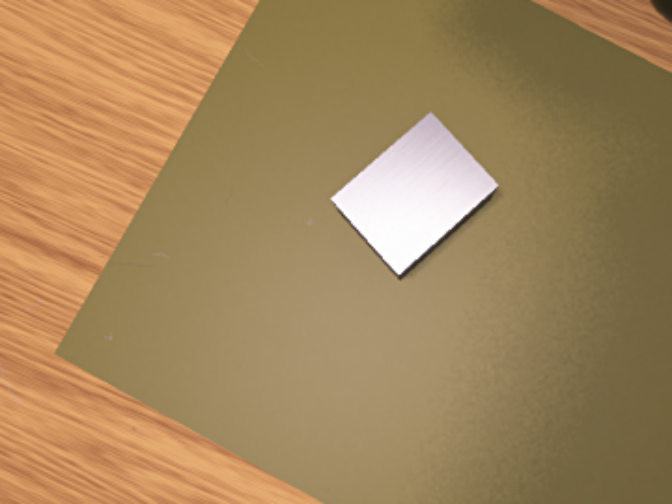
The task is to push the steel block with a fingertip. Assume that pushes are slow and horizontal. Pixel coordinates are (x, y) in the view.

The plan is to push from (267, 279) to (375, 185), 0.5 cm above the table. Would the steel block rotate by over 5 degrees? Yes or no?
Yes
